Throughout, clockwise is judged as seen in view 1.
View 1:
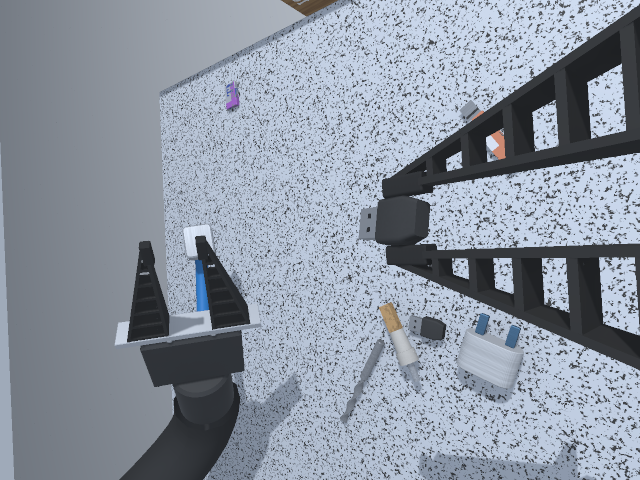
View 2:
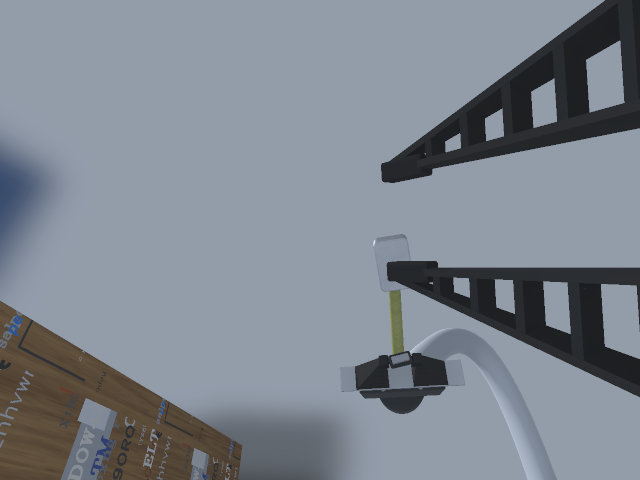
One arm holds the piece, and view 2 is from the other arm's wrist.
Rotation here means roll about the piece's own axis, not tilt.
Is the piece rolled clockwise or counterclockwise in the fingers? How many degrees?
clockwise, 10.2°
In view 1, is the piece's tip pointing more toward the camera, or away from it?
away
